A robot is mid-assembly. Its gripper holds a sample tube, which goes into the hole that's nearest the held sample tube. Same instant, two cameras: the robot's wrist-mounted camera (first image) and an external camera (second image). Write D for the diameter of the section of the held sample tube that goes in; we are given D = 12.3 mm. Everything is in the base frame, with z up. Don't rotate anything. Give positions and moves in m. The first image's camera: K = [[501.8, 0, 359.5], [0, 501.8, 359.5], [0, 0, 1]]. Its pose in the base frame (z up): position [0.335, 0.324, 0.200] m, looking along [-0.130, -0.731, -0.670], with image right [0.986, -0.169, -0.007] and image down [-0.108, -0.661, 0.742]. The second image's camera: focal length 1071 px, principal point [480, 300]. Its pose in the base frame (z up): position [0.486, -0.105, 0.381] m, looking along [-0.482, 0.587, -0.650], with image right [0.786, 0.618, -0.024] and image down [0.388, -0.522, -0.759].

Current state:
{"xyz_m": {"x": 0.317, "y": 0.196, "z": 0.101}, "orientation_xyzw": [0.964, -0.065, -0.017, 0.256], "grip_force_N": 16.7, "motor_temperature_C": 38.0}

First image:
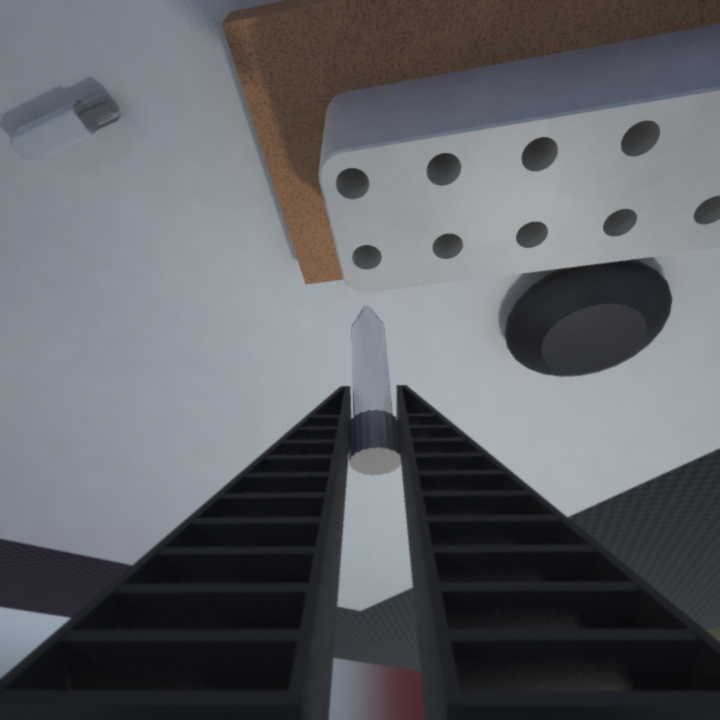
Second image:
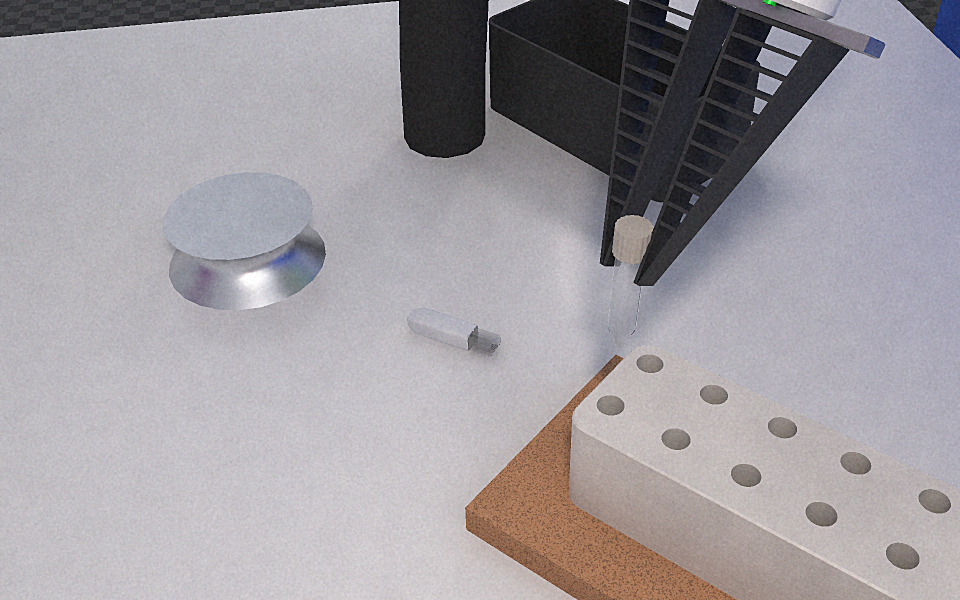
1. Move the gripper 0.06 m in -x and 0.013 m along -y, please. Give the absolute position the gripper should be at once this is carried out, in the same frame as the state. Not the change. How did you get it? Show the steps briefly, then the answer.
Now at {"x": 0.317, "y": 0.196, "z": 0.101}
Move by {"x": -0.060, "y": -0.013, "z": 0.000}
x: 0.317 - 0.060 = 0.257
y: 0.196 - 0.013 = 0.183
z: 0.101 + 0.000 = 0.101
So: {"x": 0.257, "y": 0.183, "z": 0.101}
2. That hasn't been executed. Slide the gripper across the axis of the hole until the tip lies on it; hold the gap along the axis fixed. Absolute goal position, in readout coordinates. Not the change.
{"x": 0.317, "y": 0.193, "z": 0.101}
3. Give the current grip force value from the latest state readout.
16.7 N
